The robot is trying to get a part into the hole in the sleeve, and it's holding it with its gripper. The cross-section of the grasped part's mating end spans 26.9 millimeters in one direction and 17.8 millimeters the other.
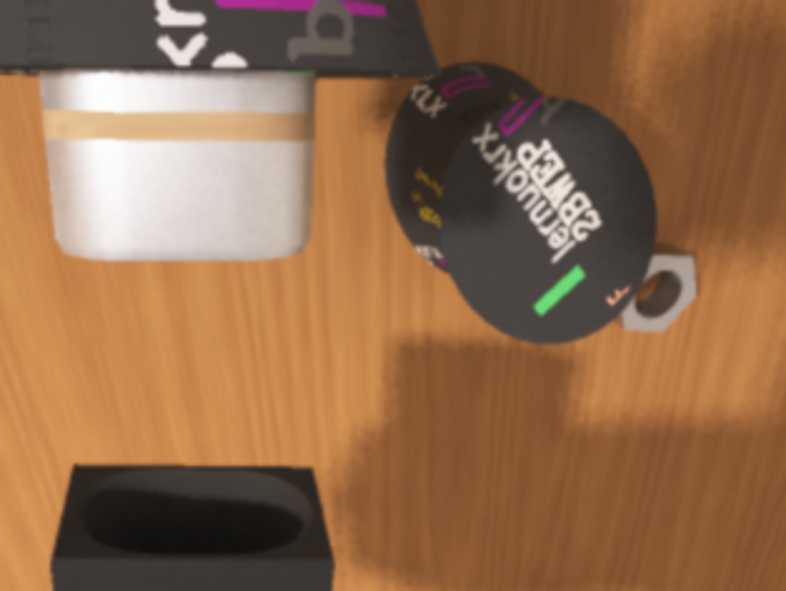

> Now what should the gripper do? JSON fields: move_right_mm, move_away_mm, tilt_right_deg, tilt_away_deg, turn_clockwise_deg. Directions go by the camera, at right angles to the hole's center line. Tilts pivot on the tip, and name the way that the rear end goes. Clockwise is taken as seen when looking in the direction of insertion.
{"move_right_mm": 1.0, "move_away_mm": -5.3, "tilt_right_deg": 2, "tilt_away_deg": -8, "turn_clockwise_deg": 0}
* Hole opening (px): [194, 508]
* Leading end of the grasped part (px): [185, 248]
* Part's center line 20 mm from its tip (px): [176, 24]
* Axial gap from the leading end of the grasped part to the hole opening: 28.9 mm
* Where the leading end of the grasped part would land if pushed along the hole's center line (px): [186, 486]
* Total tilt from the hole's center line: 8°
